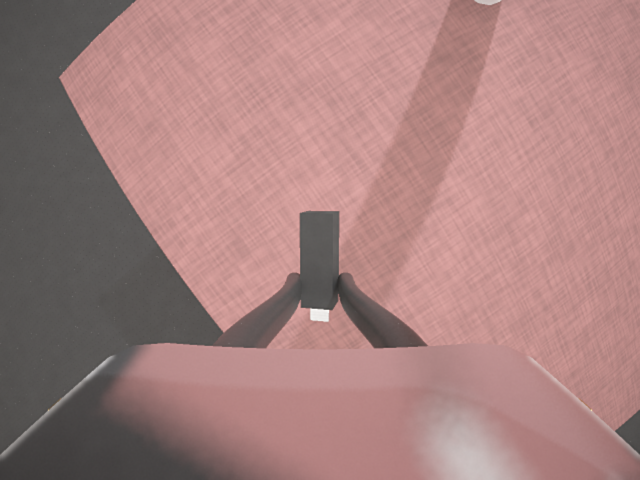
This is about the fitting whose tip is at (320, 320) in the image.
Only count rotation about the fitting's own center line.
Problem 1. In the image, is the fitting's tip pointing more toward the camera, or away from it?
away
